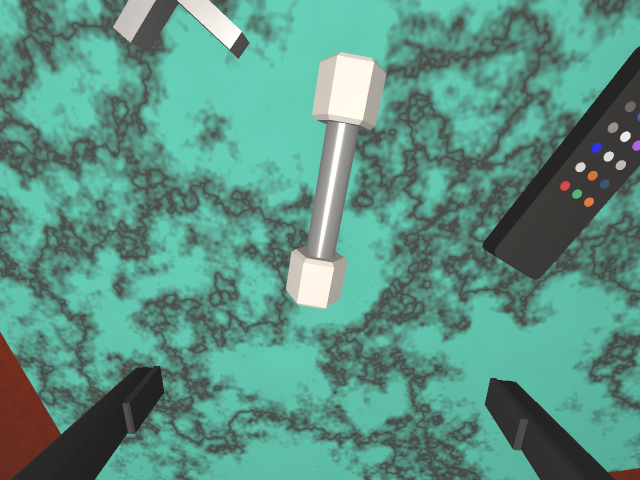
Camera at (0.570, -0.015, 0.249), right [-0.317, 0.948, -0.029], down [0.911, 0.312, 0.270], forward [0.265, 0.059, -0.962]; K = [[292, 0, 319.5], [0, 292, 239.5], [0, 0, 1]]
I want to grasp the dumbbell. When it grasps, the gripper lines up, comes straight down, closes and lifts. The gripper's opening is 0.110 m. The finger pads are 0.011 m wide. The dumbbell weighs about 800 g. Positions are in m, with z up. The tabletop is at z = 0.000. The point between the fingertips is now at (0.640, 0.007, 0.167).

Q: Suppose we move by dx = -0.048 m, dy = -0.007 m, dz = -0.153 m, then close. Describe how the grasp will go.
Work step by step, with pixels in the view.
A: Open fingertips: (269, 190) and (407, 193)
Their height above the table: 0.013 m
Way in: clear.
The fingers overlap it by 0.019 m from their tips.
Width at the pads: 0.025 m
Once gripped, the pads press on it about 5° from head-on.
Weight: about 800 g
Center of mass: (330, 193), 0.000 m horizontally from the middle of where it's gripped
The pads can hold that.
Answer: It's held firmly, and lifts cleanly.
